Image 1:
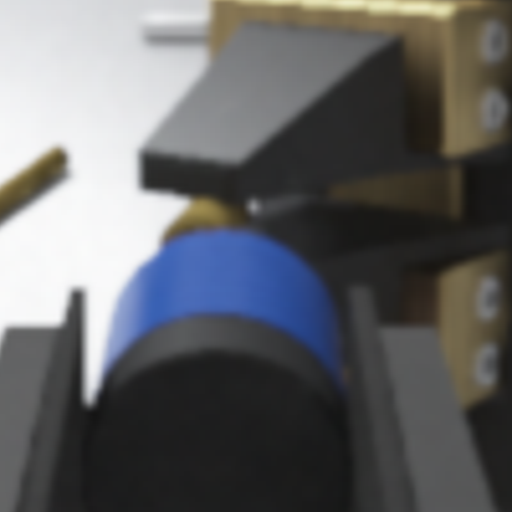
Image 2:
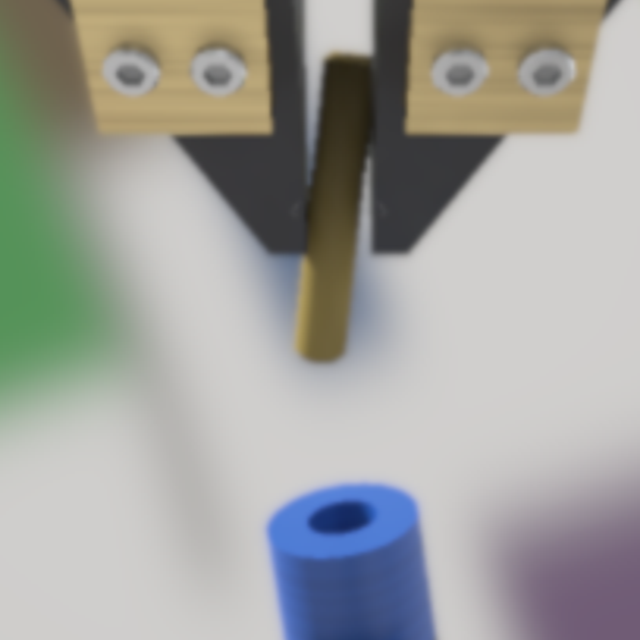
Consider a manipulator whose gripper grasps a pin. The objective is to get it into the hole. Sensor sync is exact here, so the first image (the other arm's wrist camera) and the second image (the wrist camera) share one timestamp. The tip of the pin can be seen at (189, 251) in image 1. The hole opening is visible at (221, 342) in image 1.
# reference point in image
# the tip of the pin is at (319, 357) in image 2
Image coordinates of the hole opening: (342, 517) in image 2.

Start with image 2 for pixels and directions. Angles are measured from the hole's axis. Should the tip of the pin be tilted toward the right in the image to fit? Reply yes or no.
yes

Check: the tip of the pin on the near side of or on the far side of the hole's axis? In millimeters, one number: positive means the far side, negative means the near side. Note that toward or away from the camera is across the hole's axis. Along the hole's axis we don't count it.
3.5

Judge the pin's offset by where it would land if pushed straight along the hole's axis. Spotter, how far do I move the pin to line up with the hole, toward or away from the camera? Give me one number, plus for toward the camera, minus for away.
+3.5 mm
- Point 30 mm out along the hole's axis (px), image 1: (227, 219)
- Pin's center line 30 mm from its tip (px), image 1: (215, 218)
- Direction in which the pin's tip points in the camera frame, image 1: [-0.09, -0.04, -1.00]
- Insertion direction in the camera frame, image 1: [-0.03, 0.21, -0.98]
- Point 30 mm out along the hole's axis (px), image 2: (308, 294)
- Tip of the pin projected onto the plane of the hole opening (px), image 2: (341, 505)
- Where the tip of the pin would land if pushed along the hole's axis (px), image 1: (181, 340)
